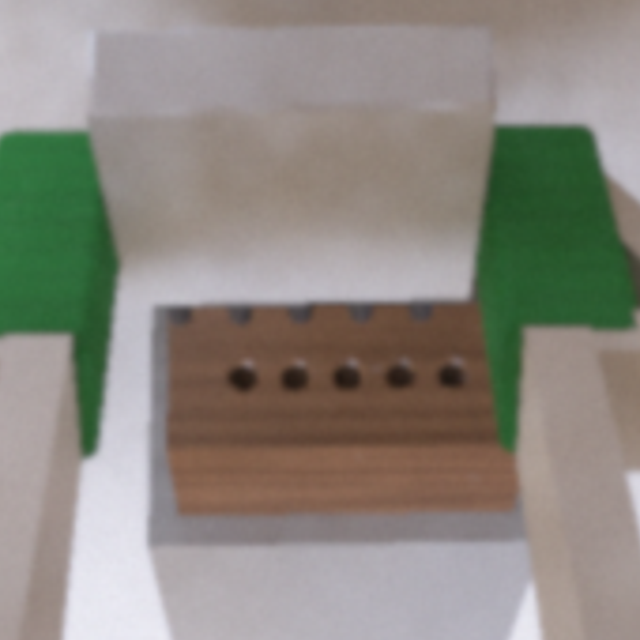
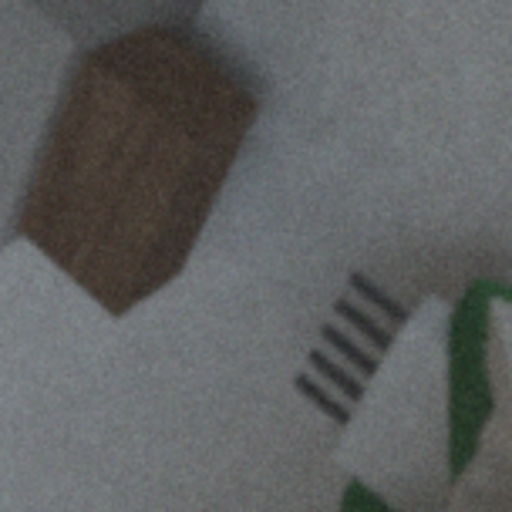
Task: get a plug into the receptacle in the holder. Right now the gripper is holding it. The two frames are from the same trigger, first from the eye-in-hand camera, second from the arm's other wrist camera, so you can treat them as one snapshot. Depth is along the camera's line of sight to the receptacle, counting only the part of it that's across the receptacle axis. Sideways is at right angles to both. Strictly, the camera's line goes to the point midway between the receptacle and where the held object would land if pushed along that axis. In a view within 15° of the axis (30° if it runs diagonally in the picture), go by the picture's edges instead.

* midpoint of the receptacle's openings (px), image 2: [188, 213]
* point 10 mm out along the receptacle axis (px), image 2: [262, 276]
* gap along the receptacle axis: 18.6 mm
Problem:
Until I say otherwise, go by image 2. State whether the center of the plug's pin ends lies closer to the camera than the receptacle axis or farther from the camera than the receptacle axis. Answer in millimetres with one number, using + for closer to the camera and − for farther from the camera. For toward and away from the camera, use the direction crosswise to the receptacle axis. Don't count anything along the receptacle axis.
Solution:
+4.5
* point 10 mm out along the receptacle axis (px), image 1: [350, 318]
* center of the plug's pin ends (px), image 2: [323, 328]
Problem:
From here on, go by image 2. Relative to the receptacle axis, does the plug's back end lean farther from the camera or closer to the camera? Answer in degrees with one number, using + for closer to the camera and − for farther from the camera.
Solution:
+1
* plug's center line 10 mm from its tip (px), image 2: [407, 398]
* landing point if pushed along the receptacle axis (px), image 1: [301, 422]
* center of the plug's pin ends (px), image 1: [300, 313]
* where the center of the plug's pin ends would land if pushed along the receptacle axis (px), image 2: [177, 204]
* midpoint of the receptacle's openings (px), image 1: [347, 375]
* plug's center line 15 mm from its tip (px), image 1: [296, 201]
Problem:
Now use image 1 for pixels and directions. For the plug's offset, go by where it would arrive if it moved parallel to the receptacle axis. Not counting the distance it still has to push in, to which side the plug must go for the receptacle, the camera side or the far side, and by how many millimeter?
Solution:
To the far side, 3.3 mm.
